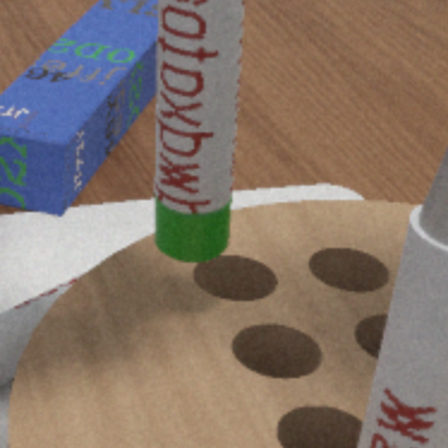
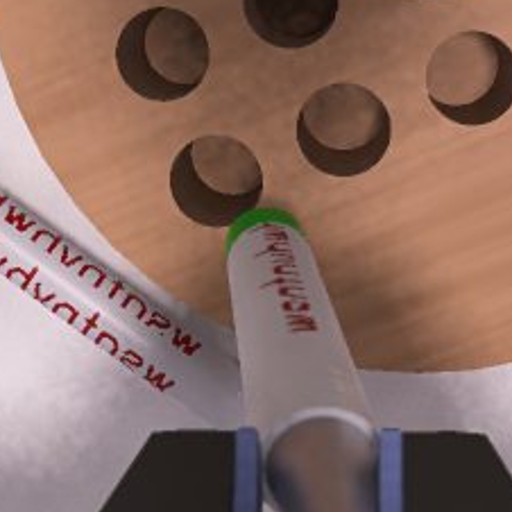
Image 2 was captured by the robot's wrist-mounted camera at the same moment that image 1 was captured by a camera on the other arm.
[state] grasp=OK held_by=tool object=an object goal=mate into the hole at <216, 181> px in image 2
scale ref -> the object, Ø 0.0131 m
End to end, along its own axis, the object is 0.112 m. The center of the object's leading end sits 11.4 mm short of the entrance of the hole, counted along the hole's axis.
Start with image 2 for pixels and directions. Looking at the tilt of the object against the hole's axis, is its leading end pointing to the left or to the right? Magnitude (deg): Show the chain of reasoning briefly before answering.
Leading end at (265, 245)
50 mm back along its center line: (292, 352)
If it were straight, that would be at (240, 334)
The difference has a component of 51.7 px to the right
At about 8.21 px/mm, that's 51.7 / 8.21 = 6.3 mm
Its back end leans asin(6.3 / 50) = 7° that way, so its leading end points to the left
=> left, 7°

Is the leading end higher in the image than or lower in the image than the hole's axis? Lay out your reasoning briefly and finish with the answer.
Leading end at (265, 245), hole at (216, 181)
Gap along the axis ≈ 11.4 mm
Pushed straight in, it lands at (269, 230)
Its miss has a component of 48.8 px toward the bottom of the picture
Scale that way ≈ 5.85 px/mm
Offset = 48.8 / 5.85 = 8.3 mm
=> lower

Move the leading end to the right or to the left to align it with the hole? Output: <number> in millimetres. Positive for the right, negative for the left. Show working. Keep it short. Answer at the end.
Leading end at (265, 245), hole at (216, 181)
Gap along the axis ≈ 11.4 mm
Pushed straight in, it lands at (269, 230)
Its miss has a component of 53.5 px to the right
Scale that way ≈ 5.93 px/mm
Offset = 53.5 / 5.93 = 9.0 mm
=> -9.0

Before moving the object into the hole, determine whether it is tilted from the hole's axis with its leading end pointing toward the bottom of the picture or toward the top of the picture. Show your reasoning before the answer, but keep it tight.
Leading end at (265, 245)
50 mm back along its center line: (292, 352)
If it were straight, that would be at (240, 334)
The difference has a component of 18.4 px toward the bottom of the picture
At about 7.84 px/mm, that's 18.4 / 7.84 = 2.3 mm
Its back end leans asin(2.3 / 50) = 3° that way, so its leading end points toward the top of the picture
=> up

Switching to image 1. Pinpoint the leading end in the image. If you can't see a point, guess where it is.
(191, 243)

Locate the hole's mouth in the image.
(235, 277)

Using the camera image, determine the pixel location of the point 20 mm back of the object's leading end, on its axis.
(195, 147)

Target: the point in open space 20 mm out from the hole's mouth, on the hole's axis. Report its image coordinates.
(248, 182)

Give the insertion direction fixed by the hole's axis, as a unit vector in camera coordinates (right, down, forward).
[-0.07, 0.73, 0.67]

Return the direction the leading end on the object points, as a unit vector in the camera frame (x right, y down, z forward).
[-0.01, 0.65, 0.76]

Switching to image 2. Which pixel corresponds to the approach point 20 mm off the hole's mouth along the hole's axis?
(202, 203)

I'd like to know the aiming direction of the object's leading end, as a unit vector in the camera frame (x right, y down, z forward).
[-0.09, -0.22, 0.97]

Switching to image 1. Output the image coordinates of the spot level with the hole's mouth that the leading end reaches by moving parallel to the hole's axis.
(185, 297)
